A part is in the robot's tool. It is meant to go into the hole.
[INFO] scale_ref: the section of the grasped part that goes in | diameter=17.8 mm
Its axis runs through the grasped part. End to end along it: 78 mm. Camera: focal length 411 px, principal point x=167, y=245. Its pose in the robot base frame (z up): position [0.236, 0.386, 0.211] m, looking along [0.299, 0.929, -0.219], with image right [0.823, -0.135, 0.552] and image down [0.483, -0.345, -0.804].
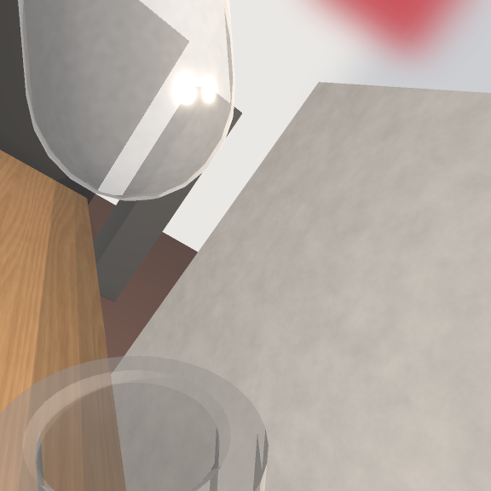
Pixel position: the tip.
x=140, y=198

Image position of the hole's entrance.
x=129, y=424

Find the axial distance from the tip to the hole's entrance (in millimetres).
26.6 mm

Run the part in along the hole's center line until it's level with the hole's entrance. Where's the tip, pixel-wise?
x=141, y=453

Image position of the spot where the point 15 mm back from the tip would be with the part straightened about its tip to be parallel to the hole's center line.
x=139, y=9

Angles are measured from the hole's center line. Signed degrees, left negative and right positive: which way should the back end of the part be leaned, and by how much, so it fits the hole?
+4°

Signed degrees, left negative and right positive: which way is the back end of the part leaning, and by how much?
-4°

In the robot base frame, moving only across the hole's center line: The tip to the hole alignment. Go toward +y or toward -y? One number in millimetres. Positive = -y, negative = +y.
-4.6

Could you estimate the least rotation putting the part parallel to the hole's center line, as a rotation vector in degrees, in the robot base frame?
[12, 3, 7]

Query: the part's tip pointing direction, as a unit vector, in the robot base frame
[0.55, -0.33, -0.76]

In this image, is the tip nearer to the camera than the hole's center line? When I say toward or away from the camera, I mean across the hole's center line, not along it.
yes

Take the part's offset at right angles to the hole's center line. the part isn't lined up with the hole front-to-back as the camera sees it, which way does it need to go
back, away from the camera

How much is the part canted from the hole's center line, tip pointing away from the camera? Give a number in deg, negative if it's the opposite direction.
-13

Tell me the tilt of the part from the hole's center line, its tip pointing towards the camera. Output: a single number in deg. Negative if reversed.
13
